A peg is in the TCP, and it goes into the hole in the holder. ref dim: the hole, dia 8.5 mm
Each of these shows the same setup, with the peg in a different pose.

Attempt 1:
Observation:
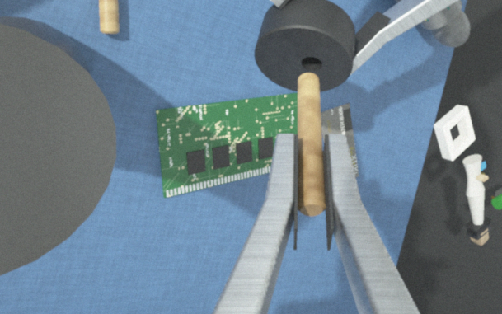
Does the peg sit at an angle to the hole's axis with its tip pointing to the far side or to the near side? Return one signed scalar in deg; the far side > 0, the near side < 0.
11
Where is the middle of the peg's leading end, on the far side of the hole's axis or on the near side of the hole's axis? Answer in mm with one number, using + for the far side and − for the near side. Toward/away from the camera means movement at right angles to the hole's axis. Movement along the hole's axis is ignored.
-5.0
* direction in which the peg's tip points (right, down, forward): [-0.02, -0.68, 0.73]

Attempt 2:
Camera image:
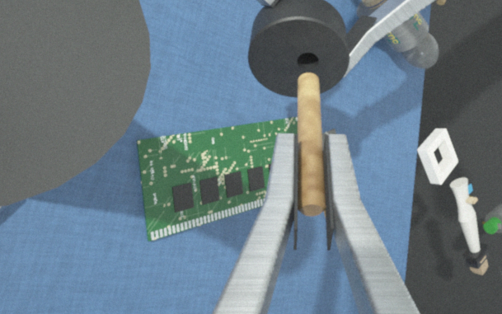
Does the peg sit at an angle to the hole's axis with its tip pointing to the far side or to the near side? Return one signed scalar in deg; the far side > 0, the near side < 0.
0
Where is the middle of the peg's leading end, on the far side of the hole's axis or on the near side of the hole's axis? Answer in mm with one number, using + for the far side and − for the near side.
0.0
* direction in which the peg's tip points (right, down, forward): [-0.02, -0.68, 0.73]

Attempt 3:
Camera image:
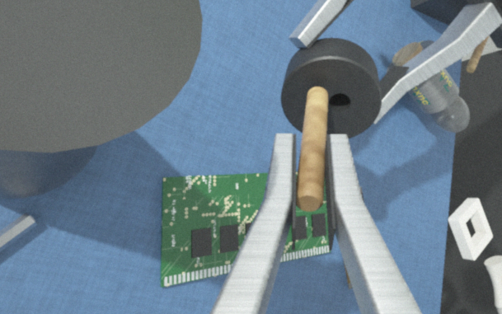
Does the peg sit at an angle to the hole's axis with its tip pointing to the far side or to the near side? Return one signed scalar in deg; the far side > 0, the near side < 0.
0
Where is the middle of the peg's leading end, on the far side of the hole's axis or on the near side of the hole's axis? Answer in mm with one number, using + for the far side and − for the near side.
-5.3
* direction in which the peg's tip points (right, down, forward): [0.07, -0.53, 0.84]

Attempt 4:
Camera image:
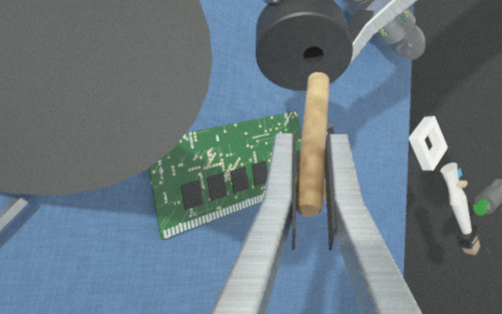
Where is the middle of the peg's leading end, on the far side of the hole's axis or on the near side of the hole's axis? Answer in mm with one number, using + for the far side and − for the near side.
-2.3
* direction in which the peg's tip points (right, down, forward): [0.07, -0.69, 0.72]

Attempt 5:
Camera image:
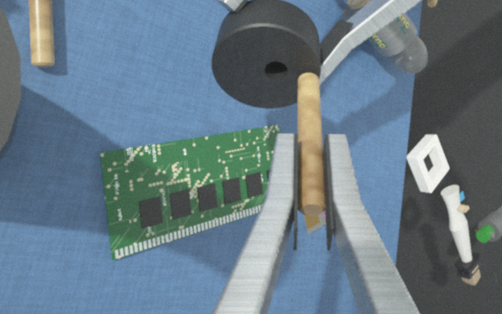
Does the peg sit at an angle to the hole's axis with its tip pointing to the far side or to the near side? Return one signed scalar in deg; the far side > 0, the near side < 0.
0
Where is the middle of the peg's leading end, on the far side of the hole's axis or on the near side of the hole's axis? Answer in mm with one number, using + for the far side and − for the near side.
3.3
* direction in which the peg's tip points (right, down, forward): [-0.02, -0.68, 0.73]

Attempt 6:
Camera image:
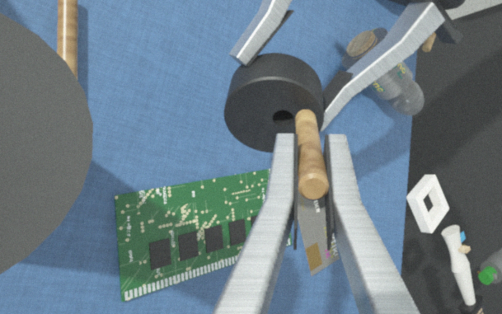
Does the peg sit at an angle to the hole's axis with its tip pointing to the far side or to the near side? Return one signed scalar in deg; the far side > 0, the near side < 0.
21
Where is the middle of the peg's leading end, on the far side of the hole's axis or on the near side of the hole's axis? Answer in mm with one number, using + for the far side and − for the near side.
-2.8
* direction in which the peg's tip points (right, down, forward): [-0.05, -0.28, 0.96]

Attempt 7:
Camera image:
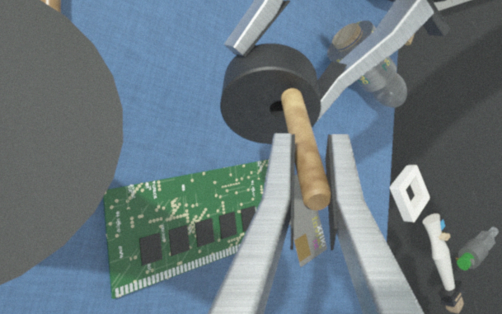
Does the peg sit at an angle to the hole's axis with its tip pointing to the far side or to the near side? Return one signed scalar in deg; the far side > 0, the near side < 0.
7
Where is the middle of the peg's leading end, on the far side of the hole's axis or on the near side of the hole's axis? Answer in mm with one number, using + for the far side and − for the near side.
-8.0
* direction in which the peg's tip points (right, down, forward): [-0.17, -0.51, 0.84]

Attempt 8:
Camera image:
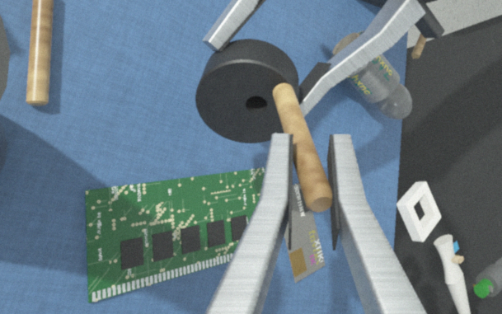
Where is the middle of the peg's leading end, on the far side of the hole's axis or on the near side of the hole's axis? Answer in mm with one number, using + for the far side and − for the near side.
-8.5
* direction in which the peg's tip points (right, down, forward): [-0.24, -0.57, 0.79]
